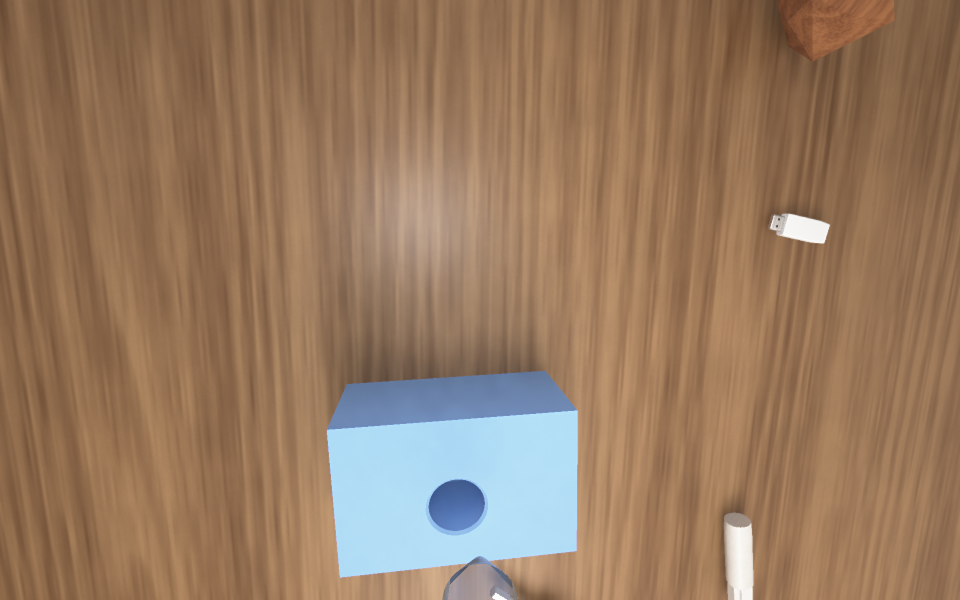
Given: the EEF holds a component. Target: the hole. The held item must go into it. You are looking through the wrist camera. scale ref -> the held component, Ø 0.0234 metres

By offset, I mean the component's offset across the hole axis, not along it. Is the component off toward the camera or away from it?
toward
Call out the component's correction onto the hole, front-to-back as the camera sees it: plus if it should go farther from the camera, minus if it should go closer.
+2 mm
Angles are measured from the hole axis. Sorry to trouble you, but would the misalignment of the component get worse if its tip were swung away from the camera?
Yes
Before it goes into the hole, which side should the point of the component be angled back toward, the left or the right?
It should be angled back toward the left.
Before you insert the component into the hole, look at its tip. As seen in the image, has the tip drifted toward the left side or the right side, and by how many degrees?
The right side, 6 degrees
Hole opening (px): (457, 507)
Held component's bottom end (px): (480, 564)
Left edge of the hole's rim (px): (429, 512)
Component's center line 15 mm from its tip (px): (480, 589)
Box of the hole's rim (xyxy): [428, 481, 485, 532]
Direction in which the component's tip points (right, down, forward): [0.00, 0.00, 1.00]
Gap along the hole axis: 38 mm
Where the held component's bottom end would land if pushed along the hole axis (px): (469, 501)
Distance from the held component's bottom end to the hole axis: 6 mm
